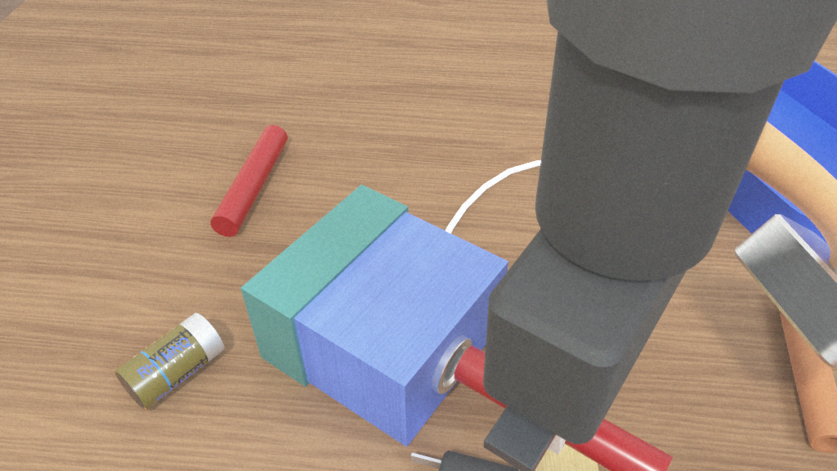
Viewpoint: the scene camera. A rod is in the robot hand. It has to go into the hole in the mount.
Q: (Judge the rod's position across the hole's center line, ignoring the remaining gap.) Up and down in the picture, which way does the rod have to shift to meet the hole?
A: Down

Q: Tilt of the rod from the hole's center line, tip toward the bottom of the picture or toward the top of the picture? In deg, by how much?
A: 0°

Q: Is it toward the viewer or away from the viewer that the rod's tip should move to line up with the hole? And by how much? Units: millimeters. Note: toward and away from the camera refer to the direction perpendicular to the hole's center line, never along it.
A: away, 4.3 mm

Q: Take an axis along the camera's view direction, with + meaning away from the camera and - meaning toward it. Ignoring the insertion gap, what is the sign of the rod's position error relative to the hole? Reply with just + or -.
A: -
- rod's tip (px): x=464, y=362
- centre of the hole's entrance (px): x=455, y=366
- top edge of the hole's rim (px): x=465, y=349
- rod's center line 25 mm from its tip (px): x=508, y=388
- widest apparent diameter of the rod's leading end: 38 px
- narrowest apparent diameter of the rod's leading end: 10 px
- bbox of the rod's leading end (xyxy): [454, 345, 474, 379]
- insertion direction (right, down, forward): [-0.82, -0.41, 0.41]
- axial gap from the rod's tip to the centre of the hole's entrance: 4.0 mm
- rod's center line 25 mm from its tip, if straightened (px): x=508, y=388
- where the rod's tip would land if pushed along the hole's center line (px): x=457, y=358
